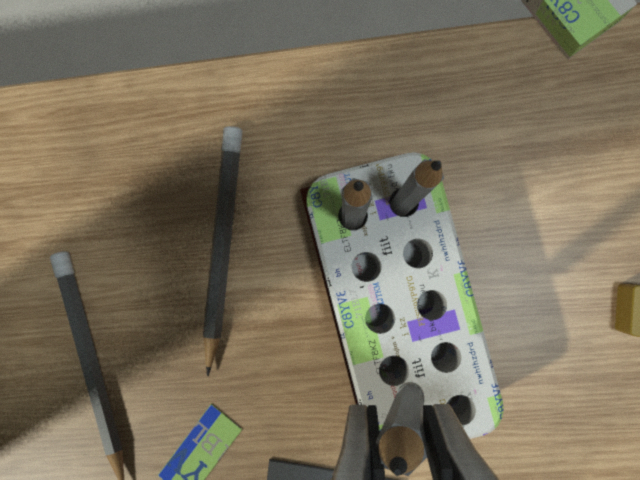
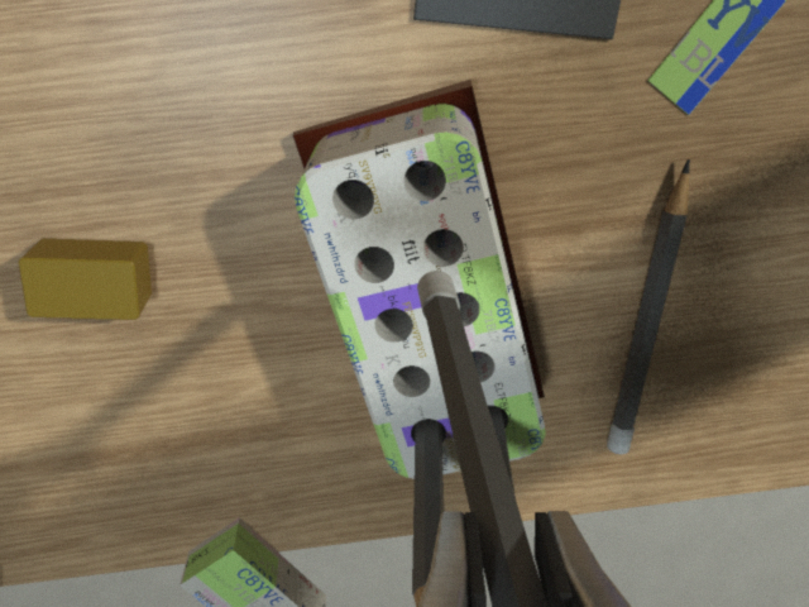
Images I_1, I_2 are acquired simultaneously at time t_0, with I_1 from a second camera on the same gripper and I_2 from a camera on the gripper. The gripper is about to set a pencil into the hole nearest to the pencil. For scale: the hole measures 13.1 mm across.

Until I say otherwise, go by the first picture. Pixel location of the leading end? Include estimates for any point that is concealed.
(410, 395)

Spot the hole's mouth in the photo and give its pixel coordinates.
(394, 370)

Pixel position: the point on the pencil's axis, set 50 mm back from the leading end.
(407, 411)

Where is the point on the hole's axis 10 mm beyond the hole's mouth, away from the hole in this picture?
(396, 374)

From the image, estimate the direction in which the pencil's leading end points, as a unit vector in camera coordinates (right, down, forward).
[0.16, 0.16, 0.97]

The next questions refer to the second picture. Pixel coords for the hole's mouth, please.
(443, 248)

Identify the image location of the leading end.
(434, 284)

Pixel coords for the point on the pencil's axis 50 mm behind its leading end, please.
(465, 399)

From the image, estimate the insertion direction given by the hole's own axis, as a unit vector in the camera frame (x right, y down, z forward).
[0.02, -0.45, 0.89]

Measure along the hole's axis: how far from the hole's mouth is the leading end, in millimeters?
35 mm

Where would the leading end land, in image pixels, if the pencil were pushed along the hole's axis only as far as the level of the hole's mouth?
(433, 237)

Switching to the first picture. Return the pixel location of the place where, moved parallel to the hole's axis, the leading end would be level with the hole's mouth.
(401, 379)

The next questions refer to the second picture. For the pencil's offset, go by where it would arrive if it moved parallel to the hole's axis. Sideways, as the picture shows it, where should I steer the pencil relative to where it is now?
Further right

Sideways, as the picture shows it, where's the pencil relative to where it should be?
Too far left

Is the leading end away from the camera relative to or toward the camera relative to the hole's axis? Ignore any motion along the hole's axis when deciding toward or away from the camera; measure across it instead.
Toward

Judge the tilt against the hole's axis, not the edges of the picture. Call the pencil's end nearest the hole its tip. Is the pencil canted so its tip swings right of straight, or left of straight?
Left

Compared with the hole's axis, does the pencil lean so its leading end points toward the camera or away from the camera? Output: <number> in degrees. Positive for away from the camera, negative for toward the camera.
-6
